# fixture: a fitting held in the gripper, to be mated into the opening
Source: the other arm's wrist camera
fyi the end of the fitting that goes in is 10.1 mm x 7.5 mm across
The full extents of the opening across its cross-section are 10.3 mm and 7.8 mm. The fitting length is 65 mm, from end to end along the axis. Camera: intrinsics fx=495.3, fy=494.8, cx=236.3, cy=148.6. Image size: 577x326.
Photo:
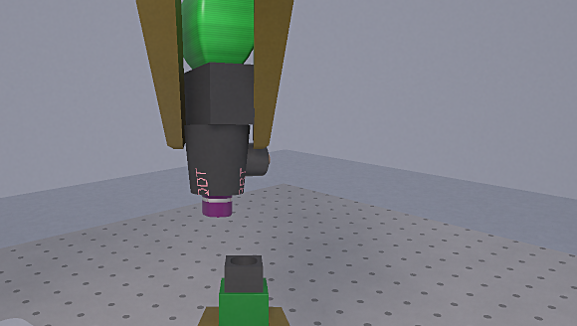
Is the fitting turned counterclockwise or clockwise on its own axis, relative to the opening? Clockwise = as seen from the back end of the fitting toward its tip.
Counterclockwise
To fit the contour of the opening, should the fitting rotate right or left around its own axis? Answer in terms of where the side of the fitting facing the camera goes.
Left
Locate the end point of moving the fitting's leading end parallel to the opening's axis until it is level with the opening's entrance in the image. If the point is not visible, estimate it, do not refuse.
(217, 265)
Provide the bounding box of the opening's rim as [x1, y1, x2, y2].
[230, 256, 257, 265]
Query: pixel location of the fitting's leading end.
(216, 214)
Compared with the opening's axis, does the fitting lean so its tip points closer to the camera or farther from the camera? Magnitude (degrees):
0°
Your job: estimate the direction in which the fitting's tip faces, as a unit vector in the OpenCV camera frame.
[0.00, 1.00, 0.03]
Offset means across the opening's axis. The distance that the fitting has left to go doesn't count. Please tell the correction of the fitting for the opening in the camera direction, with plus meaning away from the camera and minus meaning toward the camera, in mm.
+5.6 mm
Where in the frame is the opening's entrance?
(243, 260)
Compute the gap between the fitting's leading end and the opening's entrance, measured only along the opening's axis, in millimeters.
14.4 mm
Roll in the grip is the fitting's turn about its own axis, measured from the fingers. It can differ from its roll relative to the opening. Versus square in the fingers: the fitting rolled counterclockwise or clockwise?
Counterclockwise
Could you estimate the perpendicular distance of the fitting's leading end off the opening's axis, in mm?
9.4 mm
